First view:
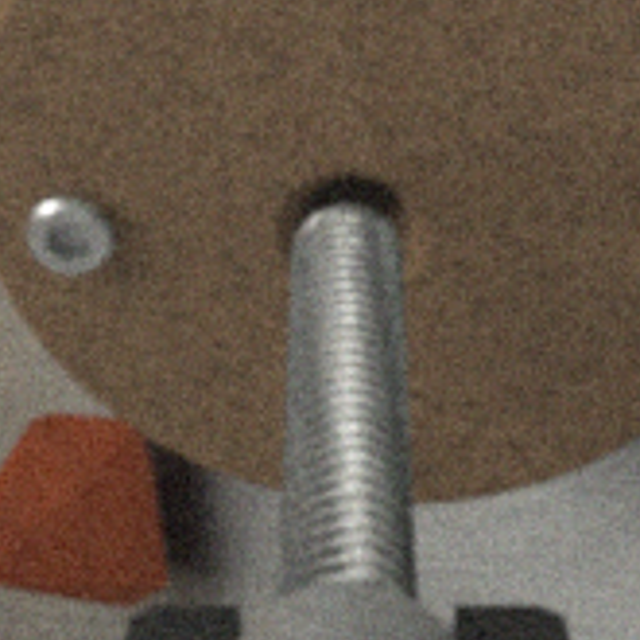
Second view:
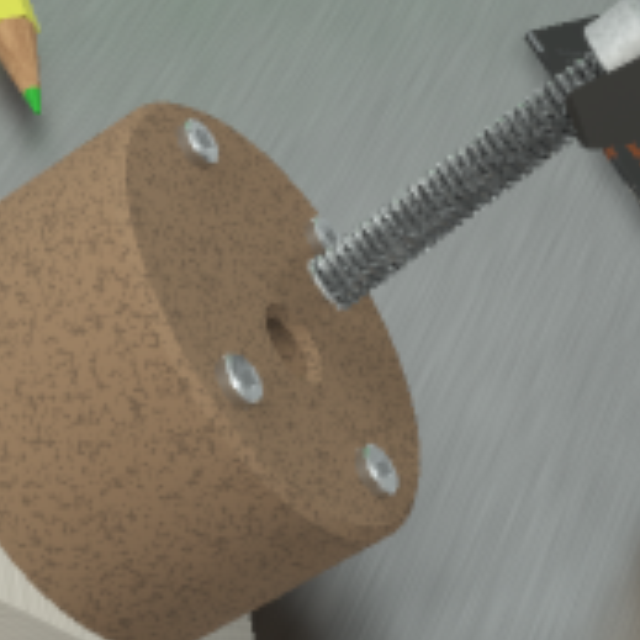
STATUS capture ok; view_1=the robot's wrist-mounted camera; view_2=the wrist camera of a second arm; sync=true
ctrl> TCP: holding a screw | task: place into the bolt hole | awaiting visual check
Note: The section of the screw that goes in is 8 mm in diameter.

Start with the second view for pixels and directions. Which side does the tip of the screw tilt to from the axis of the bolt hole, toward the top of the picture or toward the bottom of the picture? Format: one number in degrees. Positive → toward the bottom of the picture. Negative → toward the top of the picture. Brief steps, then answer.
Tip at (327, 285)
30 mm back along its center line: (514, 145)
If it were straight, that would be at (524, 166)
The difference has a component of 23.0 px toward the top of the picture
At about 8.31 px/mm, that's 23.0 / 8.31 = 2.8 mm
Its rear end leans asin(2.8 / 30) = 5° that way, so its tip points toward the bottom of the picture
So: 5
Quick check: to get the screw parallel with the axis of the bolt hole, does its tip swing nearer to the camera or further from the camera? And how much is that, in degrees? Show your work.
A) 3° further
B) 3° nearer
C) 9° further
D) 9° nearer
If it were straight, the screw would be seen about 68° from end-on
It's seen about 71° from end-on
Its rear end leans 71 - 68 = 3° further from the camera, so its tip points nearer to the camera
So: A
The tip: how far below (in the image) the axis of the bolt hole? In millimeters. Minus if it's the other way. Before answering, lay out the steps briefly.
Tip at (327, 285), bolt hole at (294, 344)
Gap along the axis ≈ 8.0 mm
Pushed straight in, it lands at (277, 316)
Its miss has a component of 32.5 px toward the top of the picture
Scale that way ≈ 7.94 px/mm
Offset = 32.5 / 7.94 = 4.1 mm
So: -4.1
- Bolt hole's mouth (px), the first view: (352, 236)
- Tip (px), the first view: (347, 251)
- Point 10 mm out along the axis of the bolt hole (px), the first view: (344, 315)
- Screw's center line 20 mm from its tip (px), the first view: (347, 408)
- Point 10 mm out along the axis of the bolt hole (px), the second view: (356, 306)
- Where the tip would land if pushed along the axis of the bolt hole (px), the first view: (353, 190)
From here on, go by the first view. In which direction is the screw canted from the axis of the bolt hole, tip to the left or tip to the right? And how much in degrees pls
3° left
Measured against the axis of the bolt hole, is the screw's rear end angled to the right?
Yes
